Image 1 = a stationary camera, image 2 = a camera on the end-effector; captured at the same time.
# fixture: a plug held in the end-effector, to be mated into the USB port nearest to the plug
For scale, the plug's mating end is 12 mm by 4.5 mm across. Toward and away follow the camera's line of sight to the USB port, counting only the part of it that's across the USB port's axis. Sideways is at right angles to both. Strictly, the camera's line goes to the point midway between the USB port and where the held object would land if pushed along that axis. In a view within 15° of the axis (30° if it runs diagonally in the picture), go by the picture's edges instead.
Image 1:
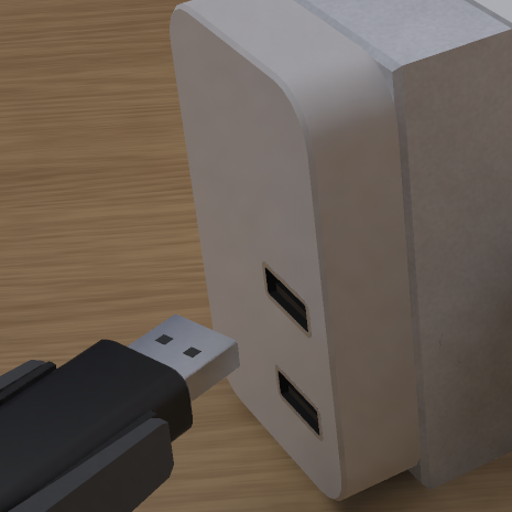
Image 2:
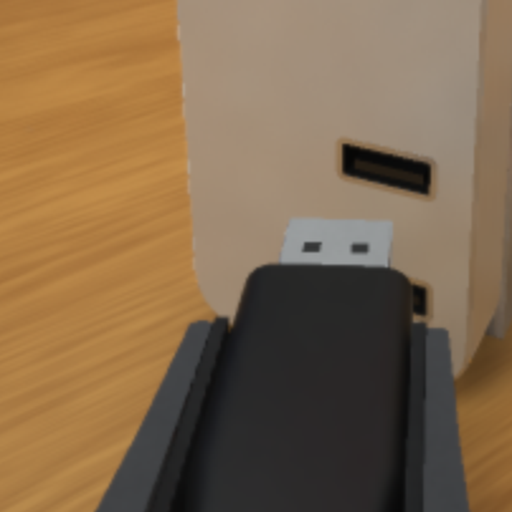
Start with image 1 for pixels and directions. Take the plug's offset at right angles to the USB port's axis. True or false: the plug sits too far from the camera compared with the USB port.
True
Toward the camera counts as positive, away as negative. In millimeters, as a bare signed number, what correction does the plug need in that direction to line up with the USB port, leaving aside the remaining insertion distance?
1.0
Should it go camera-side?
Yes.
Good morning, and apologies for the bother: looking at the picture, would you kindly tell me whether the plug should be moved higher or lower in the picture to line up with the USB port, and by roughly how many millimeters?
Higher, by 1.2 mm
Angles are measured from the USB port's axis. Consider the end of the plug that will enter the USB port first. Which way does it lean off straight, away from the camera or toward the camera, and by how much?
Away from the camera, 18°
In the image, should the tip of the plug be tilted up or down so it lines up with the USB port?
down
